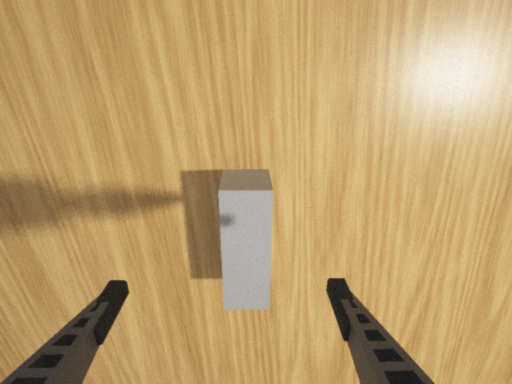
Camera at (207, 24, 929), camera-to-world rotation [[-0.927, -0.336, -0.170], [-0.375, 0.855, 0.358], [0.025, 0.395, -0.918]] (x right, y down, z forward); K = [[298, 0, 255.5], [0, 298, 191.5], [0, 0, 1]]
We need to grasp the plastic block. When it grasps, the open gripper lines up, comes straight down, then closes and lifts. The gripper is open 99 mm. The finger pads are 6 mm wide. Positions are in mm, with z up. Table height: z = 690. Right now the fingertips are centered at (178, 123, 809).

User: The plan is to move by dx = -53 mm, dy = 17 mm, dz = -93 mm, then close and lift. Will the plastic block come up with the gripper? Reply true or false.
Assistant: false
